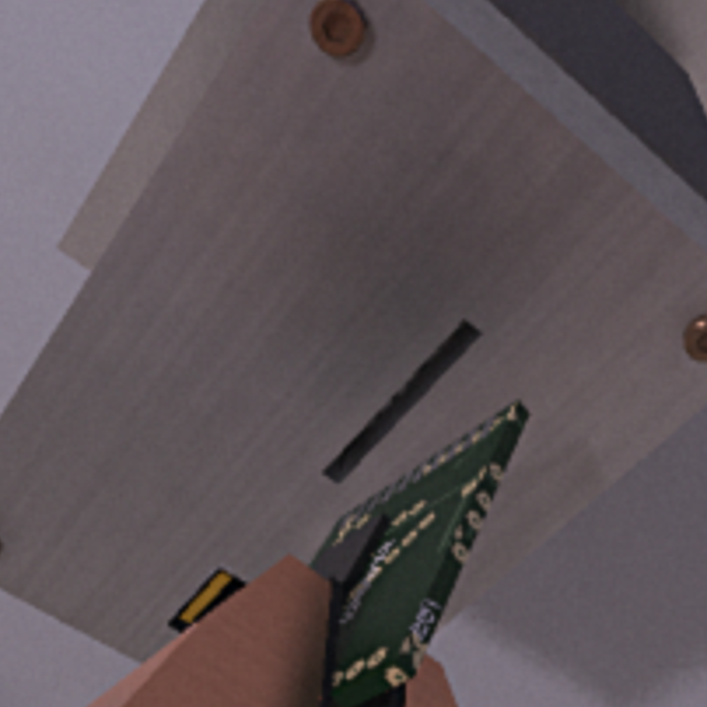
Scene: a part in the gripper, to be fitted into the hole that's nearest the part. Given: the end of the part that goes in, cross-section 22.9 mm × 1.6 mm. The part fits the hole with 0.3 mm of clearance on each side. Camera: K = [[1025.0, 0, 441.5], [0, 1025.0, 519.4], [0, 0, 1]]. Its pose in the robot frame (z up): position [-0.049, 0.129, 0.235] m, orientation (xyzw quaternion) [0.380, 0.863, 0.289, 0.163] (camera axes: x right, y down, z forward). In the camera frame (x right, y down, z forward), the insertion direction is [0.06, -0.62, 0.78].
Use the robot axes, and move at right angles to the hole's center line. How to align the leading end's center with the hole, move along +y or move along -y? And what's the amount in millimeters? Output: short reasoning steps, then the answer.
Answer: Move right ≈ -3.8 mm, along [-0.55, 0.84, 0.00]
Move to the far side ≈ 1.0 mm, along [0.84, 0.55, 0.00]
y: -3.8 × 0.84 + 1.0 × 0.55 = -2.6 mm
Answer: -y, 2.6 mm
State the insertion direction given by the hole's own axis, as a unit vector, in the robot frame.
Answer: [0.00, 0.00, -1.00]
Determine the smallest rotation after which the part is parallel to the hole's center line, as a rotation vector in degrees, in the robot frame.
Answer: [-12, -5, 0]
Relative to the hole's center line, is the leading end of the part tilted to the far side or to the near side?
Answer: Far side
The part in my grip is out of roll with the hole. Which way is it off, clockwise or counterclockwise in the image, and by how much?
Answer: Clockwise, by 8°.
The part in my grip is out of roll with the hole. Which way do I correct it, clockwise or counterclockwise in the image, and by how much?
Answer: Counterclockwise, by 8°.
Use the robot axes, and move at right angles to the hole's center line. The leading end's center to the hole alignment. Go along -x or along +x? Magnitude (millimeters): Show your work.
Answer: Move right ≈ -3.8 mm, along [-0.55, 0.84, 0.00]
Move to the far side ≈ 1.0 mm, along [0.84, 0.55, 0.00]
x: -3.8 × -0.55 + 1.0 × 0.84 = 2.9 mm
Answer: +x, 2.9 mm
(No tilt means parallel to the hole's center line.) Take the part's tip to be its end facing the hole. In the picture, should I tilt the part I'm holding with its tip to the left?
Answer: Yes
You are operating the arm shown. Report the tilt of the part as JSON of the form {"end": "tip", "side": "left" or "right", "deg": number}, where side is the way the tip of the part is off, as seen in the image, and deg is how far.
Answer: {"end": "tip", "side": "right", "deg": 13}
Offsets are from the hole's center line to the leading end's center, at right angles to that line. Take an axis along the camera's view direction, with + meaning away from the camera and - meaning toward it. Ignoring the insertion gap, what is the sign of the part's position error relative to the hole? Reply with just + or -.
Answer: -
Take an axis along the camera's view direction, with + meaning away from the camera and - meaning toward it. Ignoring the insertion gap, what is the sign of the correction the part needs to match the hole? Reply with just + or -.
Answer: +
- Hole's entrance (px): [397, 407]
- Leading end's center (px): [429, 468]
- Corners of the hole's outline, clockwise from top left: [464, 318], [483, 333], [338, 484], [321, 473]
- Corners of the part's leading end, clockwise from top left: [340, 516], [519, 398], [530, 412], [351, 528]
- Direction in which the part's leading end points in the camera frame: [0.27, -0.55, 0.79]
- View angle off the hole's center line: 33°
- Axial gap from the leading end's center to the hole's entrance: 10.7 mm
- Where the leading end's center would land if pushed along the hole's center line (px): [436, 404]
